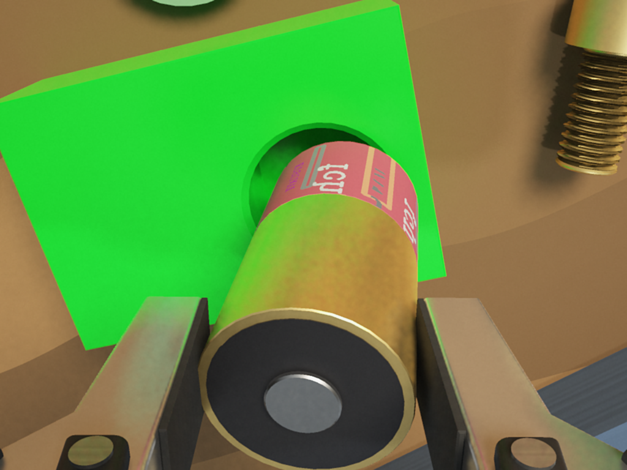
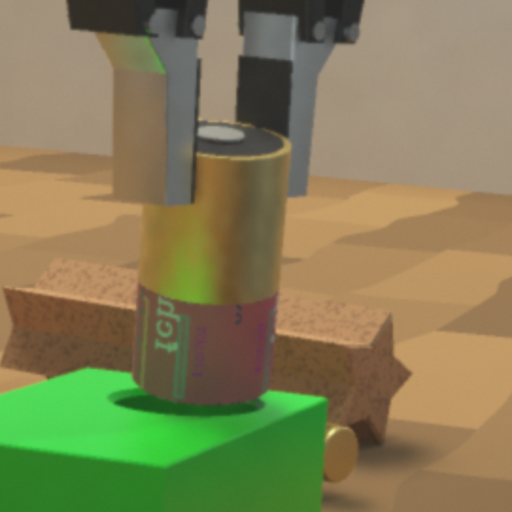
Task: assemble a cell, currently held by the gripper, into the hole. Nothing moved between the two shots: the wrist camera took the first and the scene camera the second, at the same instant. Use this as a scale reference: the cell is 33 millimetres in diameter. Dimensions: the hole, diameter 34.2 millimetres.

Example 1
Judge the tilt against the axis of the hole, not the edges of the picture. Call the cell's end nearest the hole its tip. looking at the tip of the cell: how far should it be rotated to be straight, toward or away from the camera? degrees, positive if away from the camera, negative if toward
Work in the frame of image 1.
+7°
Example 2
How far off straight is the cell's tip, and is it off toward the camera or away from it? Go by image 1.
7°, toward the camera
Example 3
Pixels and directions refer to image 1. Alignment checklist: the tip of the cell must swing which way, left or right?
left
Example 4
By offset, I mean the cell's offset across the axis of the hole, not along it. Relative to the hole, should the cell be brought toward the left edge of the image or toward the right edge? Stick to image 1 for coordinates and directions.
It should be brought toward the left edge.
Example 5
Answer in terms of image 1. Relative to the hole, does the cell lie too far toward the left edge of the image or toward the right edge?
It lies too far toward the right edge.
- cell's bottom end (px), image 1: (344, 208)
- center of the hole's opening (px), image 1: (321, 201)
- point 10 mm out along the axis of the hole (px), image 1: (321, 217)
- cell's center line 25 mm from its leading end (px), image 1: (331, 268)
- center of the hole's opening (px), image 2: (186, 401)
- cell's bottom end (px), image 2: (201, 380)
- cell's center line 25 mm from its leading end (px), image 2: (208, 283)
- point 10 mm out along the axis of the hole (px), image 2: (188, 360)
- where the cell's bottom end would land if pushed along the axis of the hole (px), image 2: (200, 398)
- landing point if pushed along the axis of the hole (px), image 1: (343, 202)
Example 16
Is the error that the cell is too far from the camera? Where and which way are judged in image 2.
Yes
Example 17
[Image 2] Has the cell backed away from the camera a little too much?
Yes
